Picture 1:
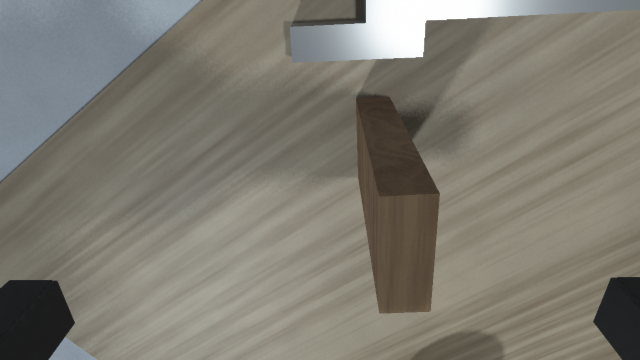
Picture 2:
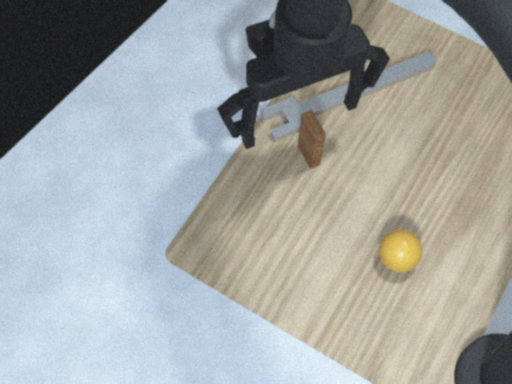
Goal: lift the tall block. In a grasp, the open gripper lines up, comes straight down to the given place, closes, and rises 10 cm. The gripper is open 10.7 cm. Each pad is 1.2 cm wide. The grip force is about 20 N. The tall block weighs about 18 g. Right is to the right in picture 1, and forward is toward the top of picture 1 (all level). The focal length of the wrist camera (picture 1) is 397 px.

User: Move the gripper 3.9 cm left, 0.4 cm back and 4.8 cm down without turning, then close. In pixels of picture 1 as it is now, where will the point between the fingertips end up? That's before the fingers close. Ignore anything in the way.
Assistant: [203, 198]

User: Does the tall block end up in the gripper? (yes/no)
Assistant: no
